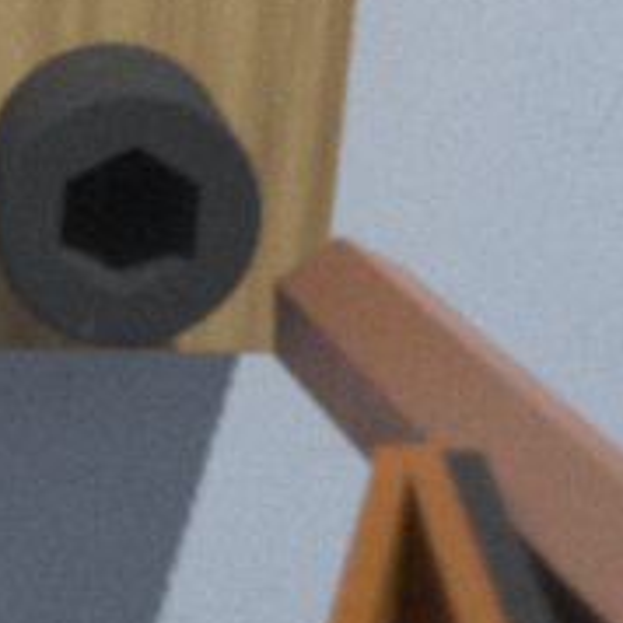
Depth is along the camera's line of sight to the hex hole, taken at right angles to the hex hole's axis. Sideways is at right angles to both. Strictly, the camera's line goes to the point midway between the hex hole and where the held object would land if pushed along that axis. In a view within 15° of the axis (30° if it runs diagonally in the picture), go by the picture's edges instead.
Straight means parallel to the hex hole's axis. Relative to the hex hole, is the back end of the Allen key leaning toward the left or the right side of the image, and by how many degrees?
Toward the right side, 8 degrees
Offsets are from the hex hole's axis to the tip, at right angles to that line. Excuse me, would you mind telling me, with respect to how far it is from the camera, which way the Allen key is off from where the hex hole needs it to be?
Too far from the camera
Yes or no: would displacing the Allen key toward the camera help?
Yes
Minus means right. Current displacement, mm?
-9.0 mm
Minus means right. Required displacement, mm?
9.0 mm
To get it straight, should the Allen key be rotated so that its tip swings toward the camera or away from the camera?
Away from the camera
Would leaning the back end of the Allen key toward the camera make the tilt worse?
No
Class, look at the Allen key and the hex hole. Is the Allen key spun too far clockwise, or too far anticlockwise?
anticlockwise
